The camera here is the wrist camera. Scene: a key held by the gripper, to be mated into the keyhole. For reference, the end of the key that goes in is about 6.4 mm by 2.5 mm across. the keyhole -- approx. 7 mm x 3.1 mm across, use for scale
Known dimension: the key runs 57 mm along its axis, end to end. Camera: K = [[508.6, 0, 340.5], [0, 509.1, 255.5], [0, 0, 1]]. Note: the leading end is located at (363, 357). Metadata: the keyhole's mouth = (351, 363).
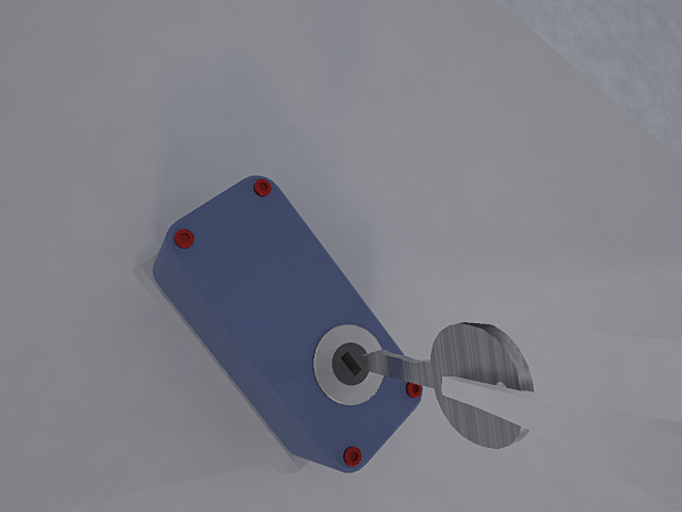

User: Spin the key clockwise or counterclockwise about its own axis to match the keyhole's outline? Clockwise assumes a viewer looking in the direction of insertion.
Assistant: Counterclockwise

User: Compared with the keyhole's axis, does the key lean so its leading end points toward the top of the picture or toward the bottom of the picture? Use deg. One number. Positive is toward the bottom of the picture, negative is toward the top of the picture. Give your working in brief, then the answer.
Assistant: Leading end at (363, 357)
30 mm back along its center line: (432, 373)
If it were straight, that would be at (421, 350)
The difference has a component of 23.4 px toward the bottom of the picture
At about 4.35 px/mm, that's 23.4 / 4.35 = 5.4 mm
Its back end leans asin(5.4 / 30) = 10° that way, so its leading end points toward the top of the picture
Answer: -10

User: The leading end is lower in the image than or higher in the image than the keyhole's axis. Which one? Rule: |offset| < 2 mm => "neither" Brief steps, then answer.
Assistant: Leading end at (363, 357), keyhole at (351, 363)
Gap along the axis ≈ 4.7 mm
Pushed straight in, it lands at (356, 358)
Its miss has a component of 4.7 px toward the top of the picture
Scale that way ≈ 3.47 px/mm
Offset = 4.7 / 3.47 = 1.4 mm
Answer: neither

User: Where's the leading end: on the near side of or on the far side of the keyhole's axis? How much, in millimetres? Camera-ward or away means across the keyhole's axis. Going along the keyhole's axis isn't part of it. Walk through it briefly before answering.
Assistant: Leading end at (363, 357), keyhole at (351, 363)
Gap along the axis ≈ 4.7 mm
Pushed straight in, it lands at (356, 358)
Its miss has a component of 5.7 px to the far side
Scale that way ≈ 3.05 px/mm
Offset = 5.7 / 3.05 = 1.9 mm
Answer: 1.9 mm to the far side

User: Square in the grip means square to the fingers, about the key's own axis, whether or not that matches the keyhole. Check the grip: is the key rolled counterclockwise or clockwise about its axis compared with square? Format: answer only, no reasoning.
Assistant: Counterclockwise

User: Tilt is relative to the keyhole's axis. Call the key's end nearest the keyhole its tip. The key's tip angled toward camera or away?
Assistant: toward

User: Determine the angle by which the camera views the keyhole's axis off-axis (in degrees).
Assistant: 26

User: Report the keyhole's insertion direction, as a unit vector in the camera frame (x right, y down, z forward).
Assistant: [-0.41, 0.23, 0.88]

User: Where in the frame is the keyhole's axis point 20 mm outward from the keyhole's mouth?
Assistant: (384, 360)

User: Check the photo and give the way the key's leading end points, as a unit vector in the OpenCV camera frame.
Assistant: [-0.51, 0.05, 0.86]

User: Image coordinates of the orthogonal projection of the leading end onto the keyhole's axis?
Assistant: (358, 363)
